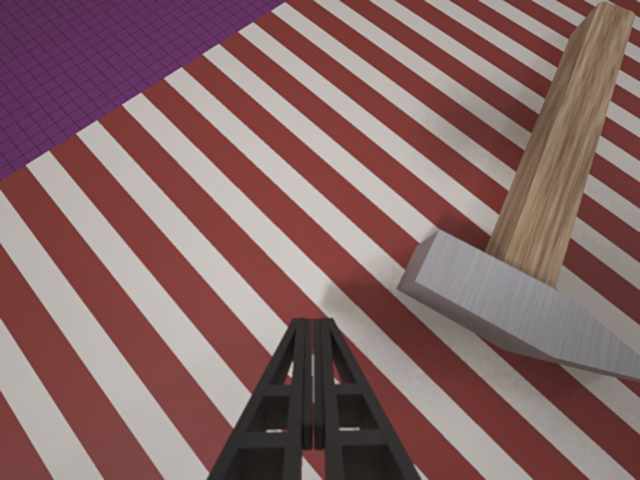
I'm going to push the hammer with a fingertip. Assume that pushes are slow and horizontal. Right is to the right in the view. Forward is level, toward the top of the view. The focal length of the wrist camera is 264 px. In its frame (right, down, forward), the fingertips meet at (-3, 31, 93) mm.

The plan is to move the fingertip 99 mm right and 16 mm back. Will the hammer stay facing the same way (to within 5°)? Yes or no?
Yes

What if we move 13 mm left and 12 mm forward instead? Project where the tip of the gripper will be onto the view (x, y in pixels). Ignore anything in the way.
(278, 293)

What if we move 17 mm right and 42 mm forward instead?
(355, 218)
